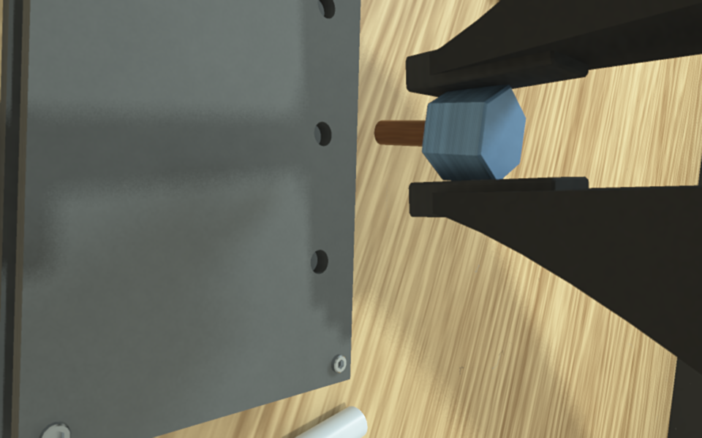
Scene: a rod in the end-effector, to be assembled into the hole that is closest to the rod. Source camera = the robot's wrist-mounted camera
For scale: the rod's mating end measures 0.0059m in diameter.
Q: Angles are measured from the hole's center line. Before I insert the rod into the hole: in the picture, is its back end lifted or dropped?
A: Dropped

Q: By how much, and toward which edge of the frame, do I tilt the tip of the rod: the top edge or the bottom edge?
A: 6° toward the bottom edge

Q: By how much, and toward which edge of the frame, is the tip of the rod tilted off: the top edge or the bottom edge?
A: 6° toward the top edge

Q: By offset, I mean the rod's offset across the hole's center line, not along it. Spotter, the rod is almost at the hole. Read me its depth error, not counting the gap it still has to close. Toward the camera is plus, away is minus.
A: -1.6 mm

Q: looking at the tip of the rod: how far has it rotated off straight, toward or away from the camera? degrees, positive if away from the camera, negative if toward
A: +2°

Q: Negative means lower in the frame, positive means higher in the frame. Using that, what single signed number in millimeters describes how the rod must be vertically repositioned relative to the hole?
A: +1.6 mm

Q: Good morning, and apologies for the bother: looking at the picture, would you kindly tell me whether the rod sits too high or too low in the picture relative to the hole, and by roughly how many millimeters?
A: Too low, by 1.6 mm
